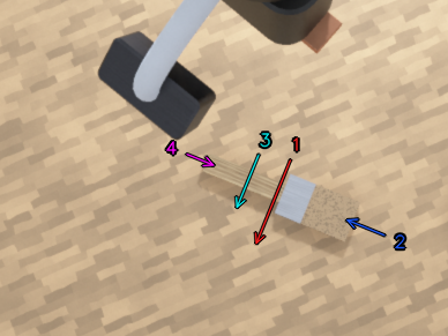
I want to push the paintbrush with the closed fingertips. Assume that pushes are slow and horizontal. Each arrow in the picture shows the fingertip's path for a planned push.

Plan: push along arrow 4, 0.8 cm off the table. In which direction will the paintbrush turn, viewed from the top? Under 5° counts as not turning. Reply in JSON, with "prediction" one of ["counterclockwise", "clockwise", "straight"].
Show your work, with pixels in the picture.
The push goes from (186, 154) to (213, 164).
In the picture, it goes mostly right.
The center of mass is at (288, 196).
The push's line passes through the center of mass.
Pushing right, through the center of mass, slides it with almost no turn.
Answer: {"prediction": "straight"}
